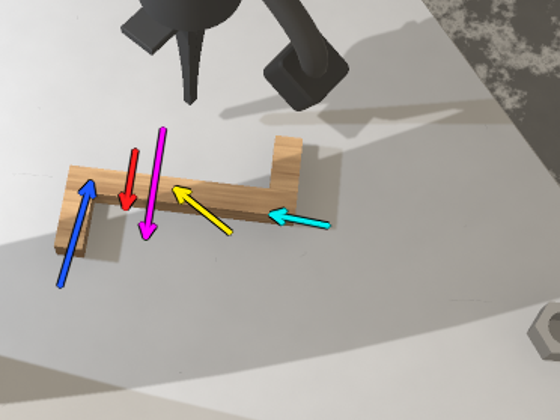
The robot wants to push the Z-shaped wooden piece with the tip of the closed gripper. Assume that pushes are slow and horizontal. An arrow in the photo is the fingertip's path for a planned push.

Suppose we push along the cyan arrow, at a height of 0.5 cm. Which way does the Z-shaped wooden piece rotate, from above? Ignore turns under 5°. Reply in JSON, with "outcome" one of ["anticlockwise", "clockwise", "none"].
{"outcome": "none"}
